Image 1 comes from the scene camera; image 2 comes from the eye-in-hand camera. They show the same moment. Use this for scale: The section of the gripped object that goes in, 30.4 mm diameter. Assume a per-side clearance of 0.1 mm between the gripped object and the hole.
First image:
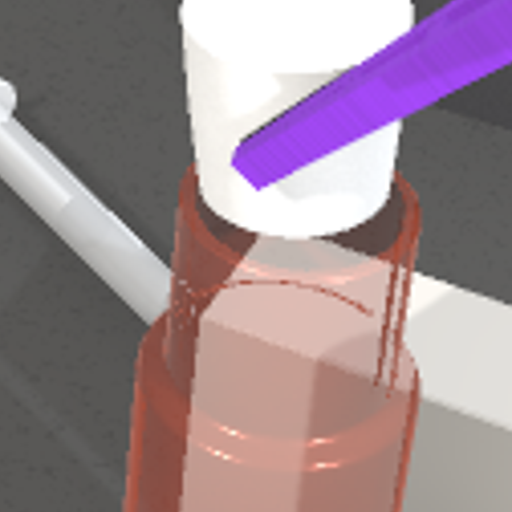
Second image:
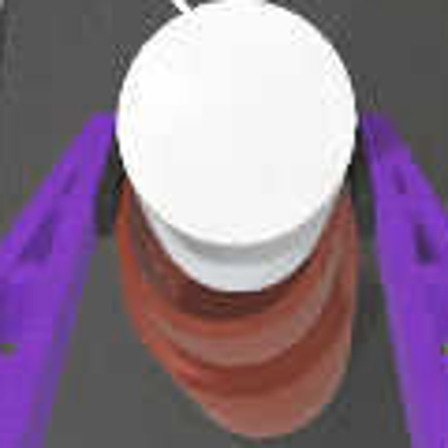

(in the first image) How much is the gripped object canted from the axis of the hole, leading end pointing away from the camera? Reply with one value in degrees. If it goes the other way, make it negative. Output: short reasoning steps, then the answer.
If it were straight, the gripped object would be seen about 52° from end-on
It's seen about 56° from end-on
Its top leans 56 - 52 = 4° further from the camera, so its leading end points nearer to the camera
So: -4

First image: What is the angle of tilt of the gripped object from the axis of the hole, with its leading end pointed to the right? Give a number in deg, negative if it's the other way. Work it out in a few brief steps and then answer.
Leading end at [294, 182]
20 mm back along its center line: [296, 64]
If it were straight, that would be at [308, 70]
The difference has a component of 13.0 px to the left
At about 7.14 px/mm, that's 13.0 / 7.14 = 1.8 mm
Its top leans asin(1.8 / 20) = 5° that way, so its leading end points to the right
So: 5

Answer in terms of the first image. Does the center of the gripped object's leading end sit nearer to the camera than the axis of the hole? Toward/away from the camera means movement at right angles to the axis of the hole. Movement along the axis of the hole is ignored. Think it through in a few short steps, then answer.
The first image: leading end at [294, 182], hole at [300, 202]
The second image: leading end at [239, 189], hole at [225, 202]
Let g be the gap along the axis, d the offset away from the first image's camera, and s the offset to the right in the first image
s ≈ -1.2 mm
In the first image it looks 2.8 mm out along the axis: 0.78 g + 0.62 d = 2.8
In the second image it looks 2.7 mm across the axis (right is positive): 0.98 d - 0.21 s = 2.7
Solving: g = 1.6 mm, d = 2.5 mm
So: no
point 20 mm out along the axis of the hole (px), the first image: [314, 91]
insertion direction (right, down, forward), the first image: [-0.04, 0.81, 0.59]
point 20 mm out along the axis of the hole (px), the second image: [215, 167]
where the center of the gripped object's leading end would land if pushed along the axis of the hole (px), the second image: [240, 191]
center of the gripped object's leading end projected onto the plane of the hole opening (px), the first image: [293, 190]
